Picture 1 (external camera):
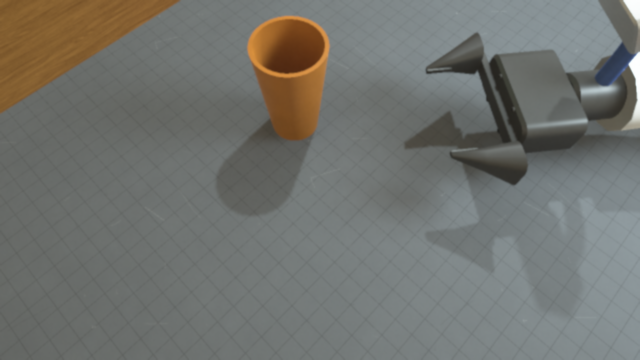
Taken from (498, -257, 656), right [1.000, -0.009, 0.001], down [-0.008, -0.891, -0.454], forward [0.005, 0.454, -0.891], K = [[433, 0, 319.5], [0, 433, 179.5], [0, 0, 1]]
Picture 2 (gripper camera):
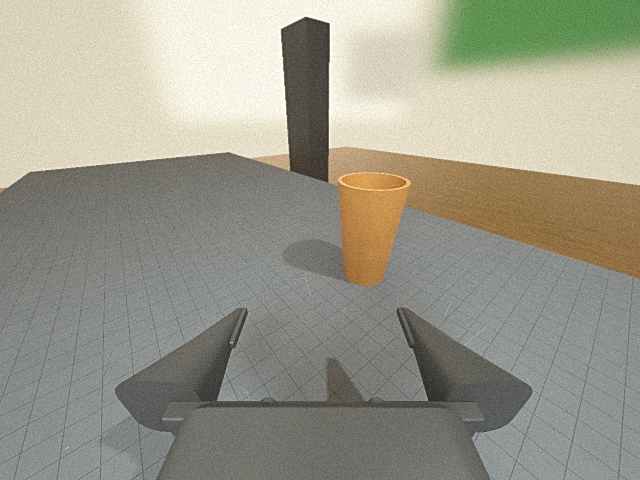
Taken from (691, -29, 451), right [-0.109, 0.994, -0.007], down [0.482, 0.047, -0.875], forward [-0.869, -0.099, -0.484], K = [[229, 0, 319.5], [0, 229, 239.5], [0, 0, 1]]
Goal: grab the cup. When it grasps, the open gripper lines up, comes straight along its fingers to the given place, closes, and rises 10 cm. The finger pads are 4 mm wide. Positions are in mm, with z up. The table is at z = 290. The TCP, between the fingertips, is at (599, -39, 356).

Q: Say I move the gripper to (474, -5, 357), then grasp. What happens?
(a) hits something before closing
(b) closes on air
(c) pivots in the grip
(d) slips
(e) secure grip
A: e
